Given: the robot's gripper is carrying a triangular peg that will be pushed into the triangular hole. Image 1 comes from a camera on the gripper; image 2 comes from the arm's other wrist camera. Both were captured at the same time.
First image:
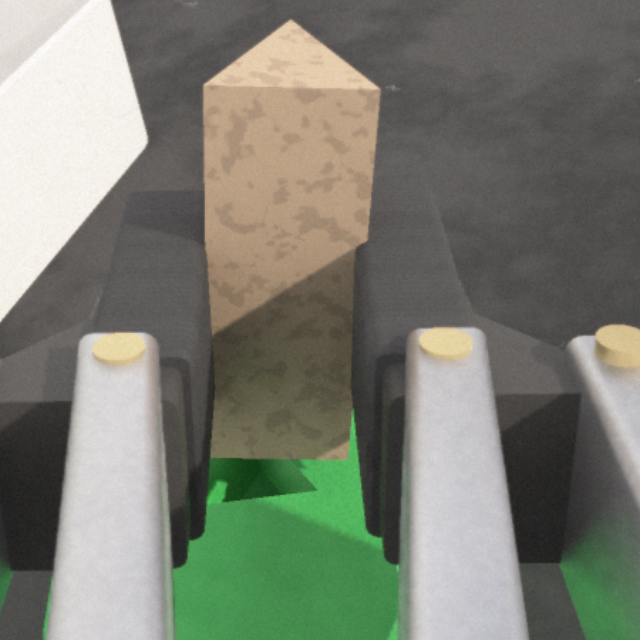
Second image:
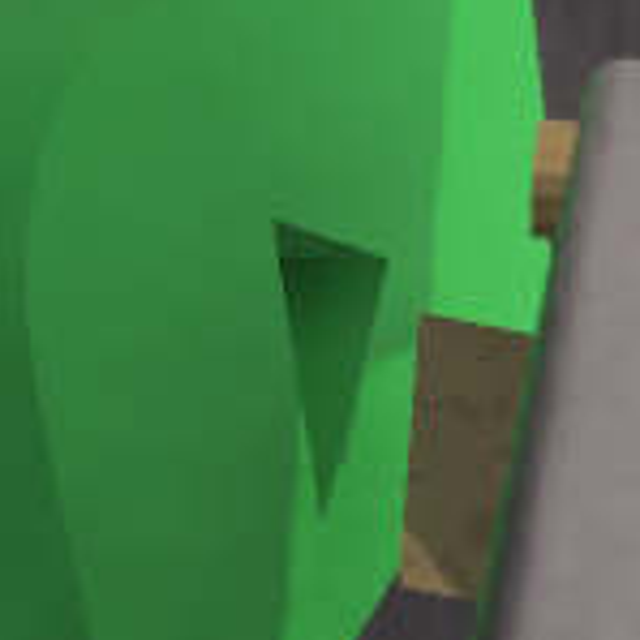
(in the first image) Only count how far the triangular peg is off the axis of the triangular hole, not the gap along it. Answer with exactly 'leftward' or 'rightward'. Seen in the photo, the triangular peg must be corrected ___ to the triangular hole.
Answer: leftward
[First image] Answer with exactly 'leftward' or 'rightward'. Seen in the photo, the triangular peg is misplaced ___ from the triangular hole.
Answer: rightward
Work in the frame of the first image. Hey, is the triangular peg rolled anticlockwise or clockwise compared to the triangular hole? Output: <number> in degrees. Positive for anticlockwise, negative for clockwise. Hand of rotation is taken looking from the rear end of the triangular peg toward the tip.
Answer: -1
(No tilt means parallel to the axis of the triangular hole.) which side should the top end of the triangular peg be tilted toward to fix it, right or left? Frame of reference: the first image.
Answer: left
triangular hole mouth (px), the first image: (245, 467)
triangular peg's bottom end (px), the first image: (277, 430)
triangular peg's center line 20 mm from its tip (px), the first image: (282, 302)
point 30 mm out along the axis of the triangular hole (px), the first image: (194, 280)
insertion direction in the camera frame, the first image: [0.17, 0.78, 0.60]
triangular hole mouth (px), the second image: (330, 335)
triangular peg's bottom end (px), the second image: (434, 413)
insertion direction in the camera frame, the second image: [-0.98, -0.02, 0.18]
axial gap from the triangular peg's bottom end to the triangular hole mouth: 0.5 cm
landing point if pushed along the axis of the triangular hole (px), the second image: (347, 411)
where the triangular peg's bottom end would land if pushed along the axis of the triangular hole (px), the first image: (284, 458)
